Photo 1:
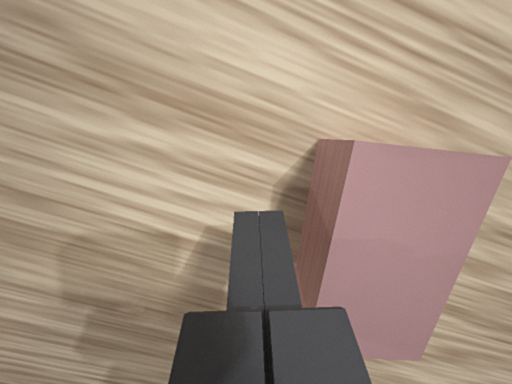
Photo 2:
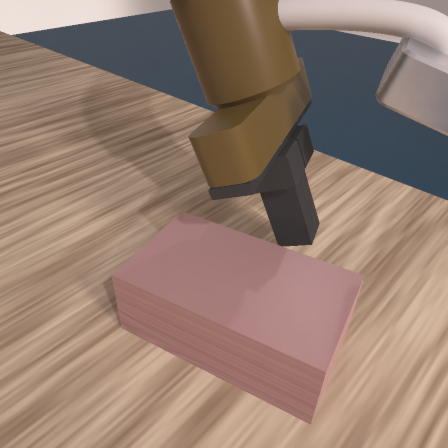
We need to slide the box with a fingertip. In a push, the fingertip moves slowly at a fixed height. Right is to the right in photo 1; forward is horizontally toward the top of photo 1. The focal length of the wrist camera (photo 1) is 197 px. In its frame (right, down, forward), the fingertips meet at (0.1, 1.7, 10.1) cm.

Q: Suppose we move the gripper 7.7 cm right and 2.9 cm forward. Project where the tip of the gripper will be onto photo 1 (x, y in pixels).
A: (417, 168)

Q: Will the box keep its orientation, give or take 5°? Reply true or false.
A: false

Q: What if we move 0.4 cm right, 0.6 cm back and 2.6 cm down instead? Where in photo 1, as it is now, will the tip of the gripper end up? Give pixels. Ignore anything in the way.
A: (262, 216)
